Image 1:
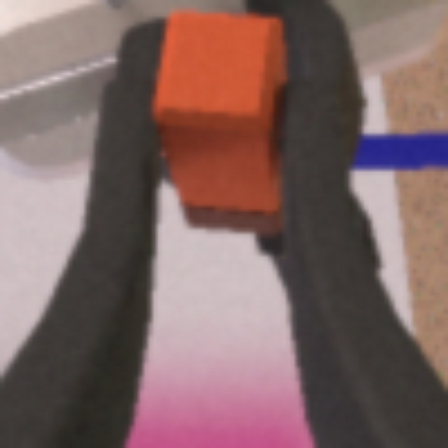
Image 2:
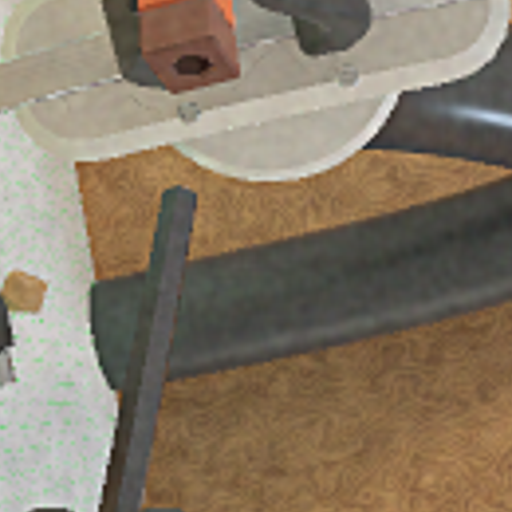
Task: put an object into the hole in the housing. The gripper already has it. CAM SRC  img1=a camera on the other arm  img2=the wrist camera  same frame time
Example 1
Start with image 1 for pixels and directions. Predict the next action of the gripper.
Swing the object's rear end 10° to the left and 13° nearer to the camera, pivoting on its tip. Roll it 19° anticlockwise, as seen from its rear end. Shift the object 2 mm to the left and 1 mm further from the camera. Then slide it straight in.

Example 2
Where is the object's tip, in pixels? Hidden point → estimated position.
[272, 239]

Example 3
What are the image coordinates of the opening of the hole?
[238, 185]

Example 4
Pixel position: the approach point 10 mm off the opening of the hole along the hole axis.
[245, 221]

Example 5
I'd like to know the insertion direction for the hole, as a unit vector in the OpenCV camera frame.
[-0.08, -0.50, -0.86]

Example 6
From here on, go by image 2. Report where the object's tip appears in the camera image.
[180, 195]

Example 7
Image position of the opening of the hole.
[192, 68]

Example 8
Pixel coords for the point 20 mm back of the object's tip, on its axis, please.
[148, 364]

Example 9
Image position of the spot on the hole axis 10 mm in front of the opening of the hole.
[199, 148]

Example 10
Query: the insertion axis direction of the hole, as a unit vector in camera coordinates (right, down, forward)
[-0.02, -0.96, 0.26]

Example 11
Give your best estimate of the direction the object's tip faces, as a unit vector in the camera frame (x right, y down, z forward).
[0.20, -0.88, 0.43]

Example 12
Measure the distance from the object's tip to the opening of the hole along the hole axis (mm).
15 mm

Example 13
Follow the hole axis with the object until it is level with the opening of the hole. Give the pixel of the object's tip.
[171, 73]

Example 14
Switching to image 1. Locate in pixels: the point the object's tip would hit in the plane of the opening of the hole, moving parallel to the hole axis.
[265, 186]

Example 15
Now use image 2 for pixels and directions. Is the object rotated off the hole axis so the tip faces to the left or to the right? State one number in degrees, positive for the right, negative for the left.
11
